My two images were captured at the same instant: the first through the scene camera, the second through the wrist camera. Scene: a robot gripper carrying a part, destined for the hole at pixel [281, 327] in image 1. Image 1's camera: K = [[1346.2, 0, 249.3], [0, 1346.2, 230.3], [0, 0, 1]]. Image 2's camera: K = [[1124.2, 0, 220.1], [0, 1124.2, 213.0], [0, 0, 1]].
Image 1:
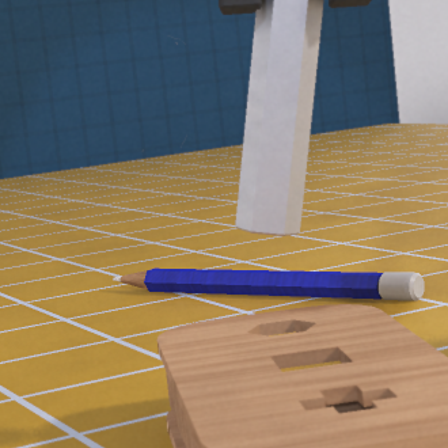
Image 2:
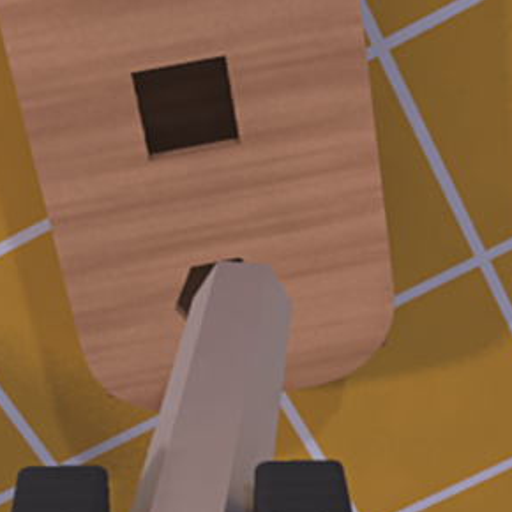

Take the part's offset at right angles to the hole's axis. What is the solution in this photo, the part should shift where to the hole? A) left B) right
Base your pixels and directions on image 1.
B
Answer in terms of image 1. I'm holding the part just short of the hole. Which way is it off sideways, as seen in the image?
Left.
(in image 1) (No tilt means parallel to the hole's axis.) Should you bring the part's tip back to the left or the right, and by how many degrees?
The right, 12°
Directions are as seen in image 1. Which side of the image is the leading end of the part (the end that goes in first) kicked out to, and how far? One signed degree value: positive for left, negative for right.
12°
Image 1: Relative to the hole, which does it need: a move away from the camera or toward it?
away
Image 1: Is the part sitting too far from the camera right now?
No
